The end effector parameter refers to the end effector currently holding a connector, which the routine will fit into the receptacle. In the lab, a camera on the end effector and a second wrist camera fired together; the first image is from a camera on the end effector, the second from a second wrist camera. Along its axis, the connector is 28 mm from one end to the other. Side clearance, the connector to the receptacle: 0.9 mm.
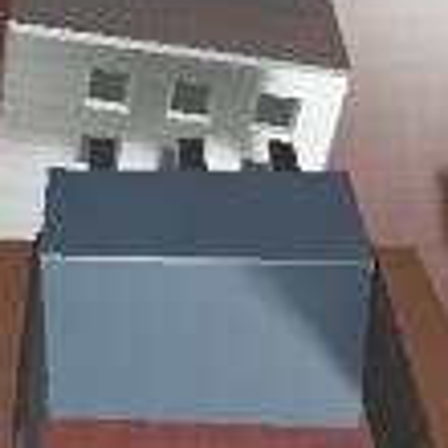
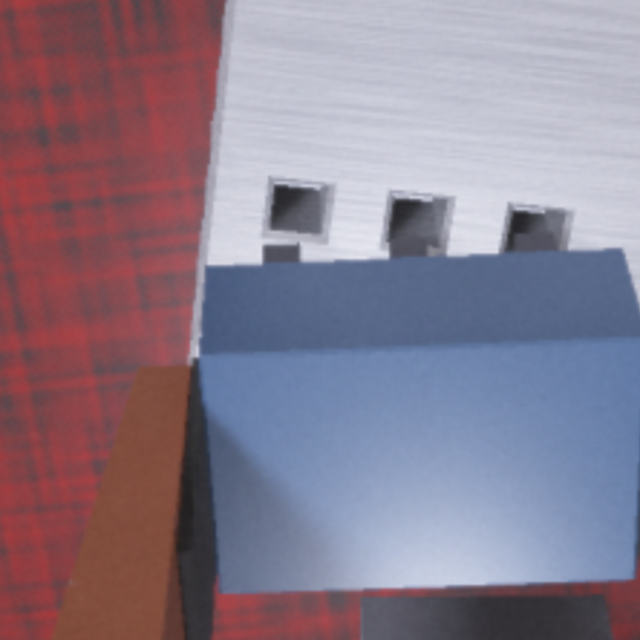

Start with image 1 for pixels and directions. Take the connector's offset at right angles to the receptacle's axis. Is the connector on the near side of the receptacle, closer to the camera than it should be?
No
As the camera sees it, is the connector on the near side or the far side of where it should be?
the far side
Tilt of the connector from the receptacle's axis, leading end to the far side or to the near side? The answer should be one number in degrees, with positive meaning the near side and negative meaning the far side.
-2.1
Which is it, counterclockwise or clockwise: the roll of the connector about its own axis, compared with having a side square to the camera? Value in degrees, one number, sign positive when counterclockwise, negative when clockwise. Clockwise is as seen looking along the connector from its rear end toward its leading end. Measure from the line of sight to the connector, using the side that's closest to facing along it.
-3.8
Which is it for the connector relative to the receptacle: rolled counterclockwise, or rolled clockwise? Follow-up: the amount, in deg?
9.6 degrees counterclockwise
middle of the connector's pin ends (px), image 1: (190, 185)
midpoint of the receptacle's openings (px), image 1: (184, 134)
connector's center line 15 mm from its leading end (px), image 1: (196, 262)
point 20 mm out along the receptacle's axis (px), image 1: (191, 234)
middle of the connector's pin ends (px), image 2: (408, 309)
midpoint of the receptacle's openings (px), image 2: (408, 277)
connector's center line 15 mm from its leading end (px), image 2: (416, 390)
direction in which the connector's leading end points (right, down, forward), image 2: [0.02, -0.53, 0.85]
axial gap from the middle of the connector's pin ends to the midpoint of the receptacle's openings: 9 mm
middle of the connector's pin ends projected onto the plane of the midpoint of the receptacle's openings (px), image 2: (404, 266)
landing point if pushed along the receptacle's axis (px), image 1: (187, 141)
